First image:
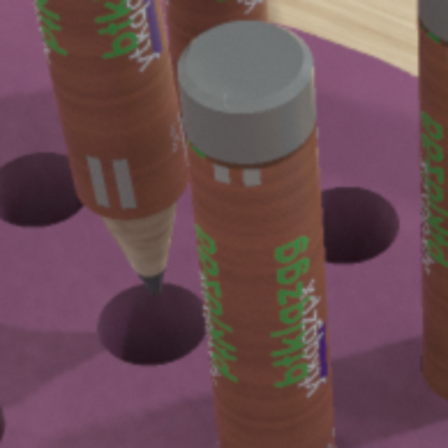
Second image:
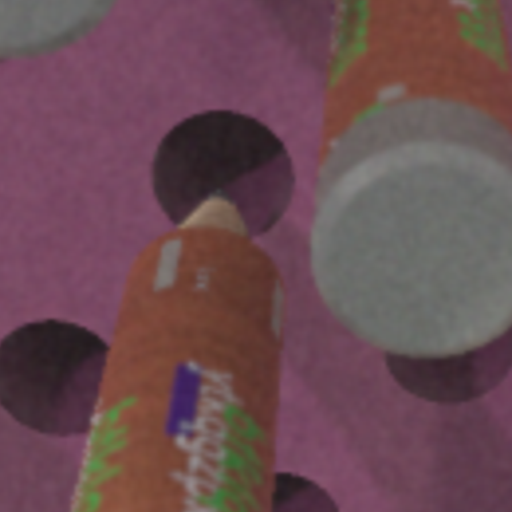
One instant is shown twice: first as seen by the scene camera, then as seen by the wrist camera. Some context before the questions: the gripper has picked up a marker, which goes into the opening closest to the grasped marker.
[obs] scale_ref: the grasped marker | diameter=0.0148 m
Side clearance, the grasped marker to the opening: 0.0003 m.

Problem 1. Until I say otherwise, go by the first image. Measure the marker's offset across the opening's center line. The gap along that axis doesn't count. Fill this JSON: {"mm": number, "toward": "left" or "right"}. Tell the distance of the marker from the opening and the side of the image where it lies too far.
{"mm": 0.9, "toward": "right"}
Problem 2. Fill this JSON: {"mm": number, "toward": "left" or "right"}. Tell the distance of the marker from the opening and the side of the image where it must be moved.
{"mm": 0.9, "toward": "left"}
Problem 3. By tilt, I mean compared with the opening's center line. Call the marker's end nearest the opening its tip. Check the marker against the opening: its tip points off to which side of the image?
Right
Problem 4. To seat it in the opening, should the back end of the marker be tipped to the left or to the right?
right
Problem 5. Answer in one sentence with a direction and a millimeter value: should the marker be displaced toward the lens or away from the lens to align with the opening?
It should be displaced 1.0 mm away from the lens.
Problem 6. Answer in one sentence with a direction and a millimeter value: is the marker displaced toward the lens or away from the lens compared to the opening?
It is displaced 1.0 mm toward the lens.
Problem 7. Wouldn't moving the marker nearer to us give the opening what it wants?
No
